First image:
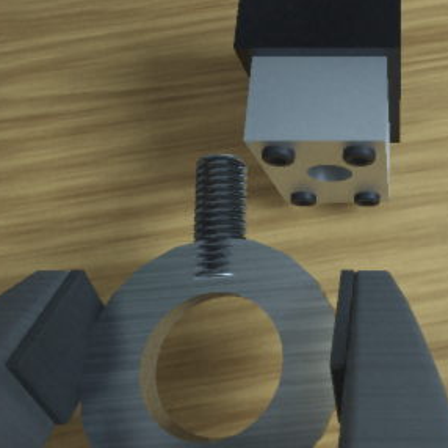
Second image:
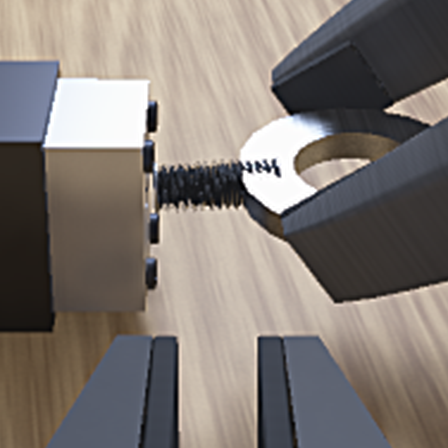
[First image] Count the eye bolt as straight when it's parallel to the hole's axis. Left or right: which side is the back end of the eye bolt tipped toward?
Right

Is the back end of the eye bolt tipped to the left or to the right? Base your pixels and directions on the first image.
right

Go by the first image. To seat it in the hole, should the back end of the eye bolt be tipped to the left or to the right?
left

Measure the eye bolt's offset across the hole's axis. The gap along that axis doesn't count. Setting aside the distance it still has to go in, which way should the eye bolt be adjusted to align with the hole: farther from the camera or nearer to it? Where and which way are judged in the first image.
Farther

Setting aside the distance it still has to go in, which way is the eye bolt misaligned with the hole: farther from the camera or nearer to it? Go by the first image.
Nearer

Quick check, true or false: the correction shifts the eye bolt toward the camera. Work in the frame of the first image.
False

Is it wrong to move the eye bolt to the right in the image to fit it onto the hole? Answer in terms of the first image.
No
